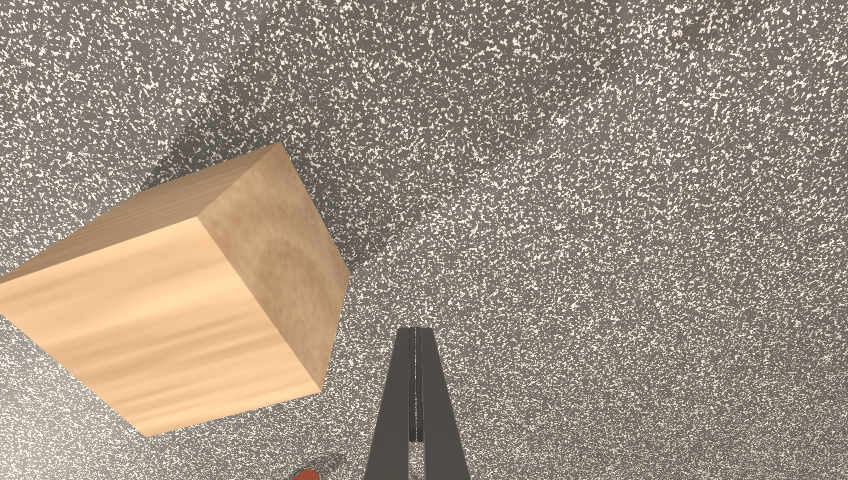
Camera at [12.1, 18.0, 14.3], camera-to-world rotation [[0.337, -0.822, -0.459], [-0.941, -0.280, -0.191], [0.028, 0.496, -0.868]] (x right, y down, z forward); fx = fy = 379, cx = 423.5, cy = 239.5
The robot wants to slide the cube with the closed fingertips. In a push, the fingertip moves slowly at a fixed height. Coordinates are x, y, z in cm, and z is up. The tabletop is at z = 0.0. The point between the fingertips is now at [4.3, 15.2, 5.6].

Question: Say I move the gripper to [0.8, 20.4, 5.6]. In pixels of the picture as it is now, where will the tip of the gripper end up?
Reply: [228, 372]

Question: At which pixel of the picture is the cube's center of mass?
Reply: [217, 280]

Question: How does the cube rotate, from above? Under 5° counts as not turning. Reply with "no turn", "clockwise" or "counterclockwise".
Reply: clockwise
